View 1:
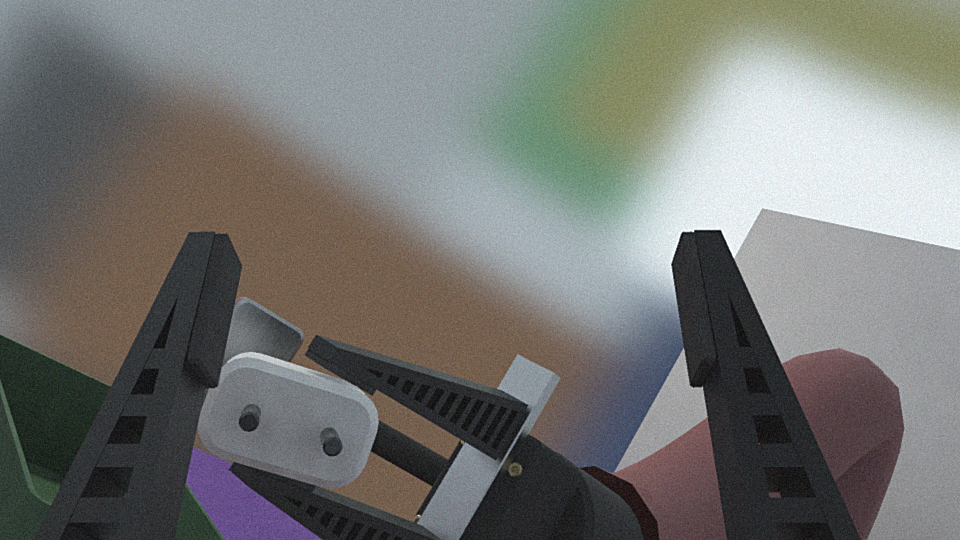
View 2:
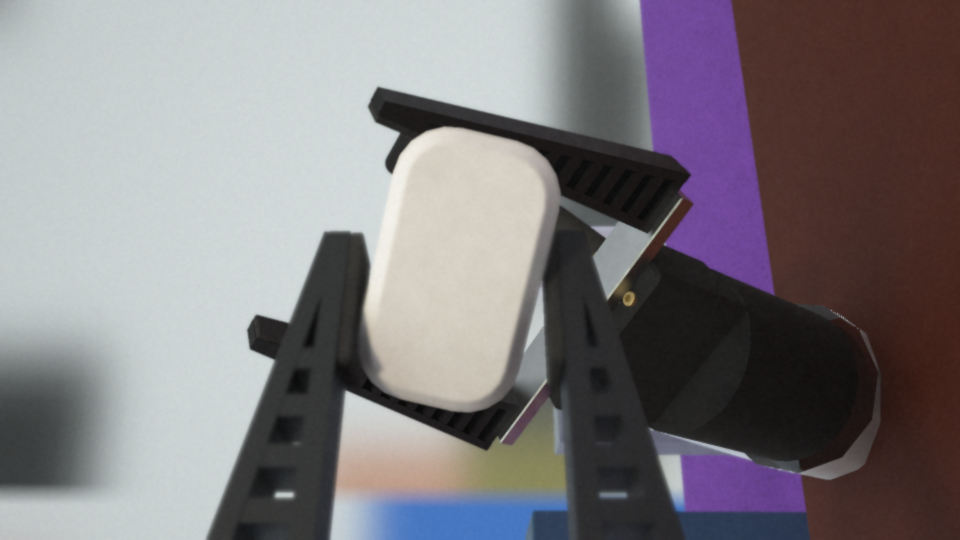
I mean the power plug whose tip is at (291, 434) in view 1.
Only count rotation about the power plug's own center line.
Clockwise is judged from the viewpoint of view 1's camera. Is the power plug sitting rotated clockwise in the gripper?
No

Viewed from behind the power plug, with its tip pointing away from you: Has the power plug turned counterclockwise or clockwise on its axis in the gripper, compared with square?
Clockwise

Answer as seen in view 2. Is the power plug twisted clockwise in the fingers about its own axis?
Yes

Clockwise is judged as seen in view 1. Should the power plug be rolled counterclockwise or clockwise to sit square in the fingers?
Clockwise
